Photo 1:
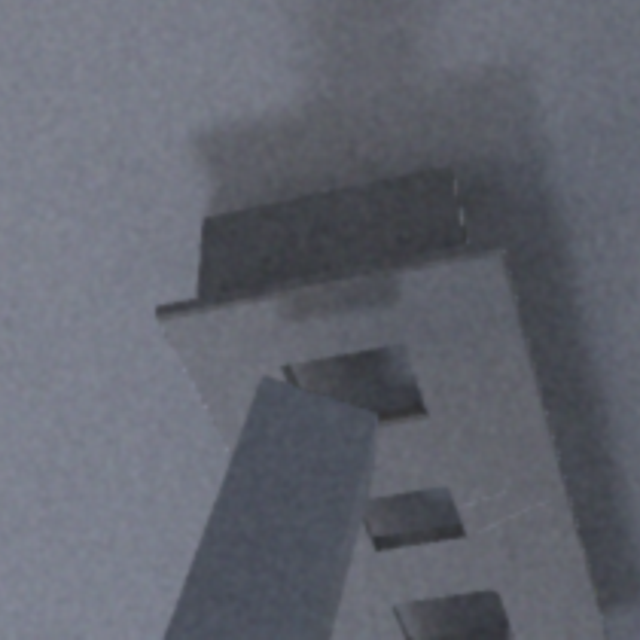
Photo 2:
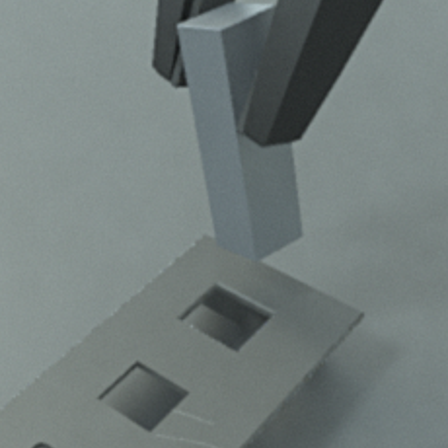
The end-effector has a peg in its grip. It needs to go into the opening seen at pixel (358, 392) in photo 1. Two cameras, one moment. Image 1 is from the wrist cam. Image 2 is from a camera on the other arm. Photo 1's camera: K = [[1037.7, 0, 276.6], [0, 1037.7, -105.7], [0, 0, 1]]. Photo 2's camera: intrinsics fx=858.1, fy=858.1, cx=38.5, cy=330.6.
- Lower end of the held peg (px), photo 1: (319, 424)
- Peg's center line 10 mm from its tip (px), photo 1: (285, 533)
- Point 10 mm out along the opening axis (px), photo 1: (364, 486)
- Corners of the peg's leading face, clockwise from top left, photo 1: (262, 373), (379, 411), (374, 473), (265, 436)
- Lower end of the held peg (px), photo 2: (259, 241)
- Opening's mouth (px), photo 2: (226, 315)
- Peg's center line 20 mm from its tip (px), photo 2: (244, 140)
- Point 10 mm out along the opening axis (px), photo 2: (234, 275)
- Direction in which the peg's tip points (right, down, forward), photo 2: [0.26, 0.82, 0.50]
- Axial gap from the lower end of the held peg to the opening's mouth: 10 mm
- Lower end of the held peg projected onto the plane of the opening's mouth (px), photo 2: (251, 281)
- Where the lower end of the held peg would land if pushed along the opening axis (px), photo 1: (316, 332)
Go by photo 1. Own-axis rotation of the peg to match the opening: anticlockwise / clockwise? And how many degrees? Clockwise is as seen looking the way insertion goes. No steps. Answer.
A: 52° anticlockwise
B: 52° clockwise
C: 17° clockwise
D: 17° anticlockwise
D
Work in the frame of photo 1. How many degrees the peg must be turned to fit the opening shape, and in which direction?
17° counterclockwise
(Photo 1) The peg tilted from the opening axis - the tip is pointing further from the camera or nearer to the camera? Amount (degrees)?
Nearer, 3°
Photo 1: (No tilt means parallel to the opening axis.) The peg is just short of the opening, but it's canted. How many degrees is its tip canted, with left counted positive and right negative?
-19°
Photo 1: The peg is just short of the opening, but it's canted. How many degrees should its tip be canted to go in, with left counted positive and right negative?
+19°
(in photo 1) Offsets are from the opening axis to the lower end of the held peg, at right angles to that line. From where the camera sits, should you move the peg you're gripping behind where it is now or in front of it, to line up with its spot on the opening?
Behind
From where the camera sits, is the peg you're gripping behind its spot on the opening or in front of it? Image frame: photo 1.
In front
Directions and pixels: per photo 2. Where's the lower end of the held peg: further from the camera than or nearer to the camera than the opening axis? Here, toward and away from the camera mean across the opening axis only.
Further
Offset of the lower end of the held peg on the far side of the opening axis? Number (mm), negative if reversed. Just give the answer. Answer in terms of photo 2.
11
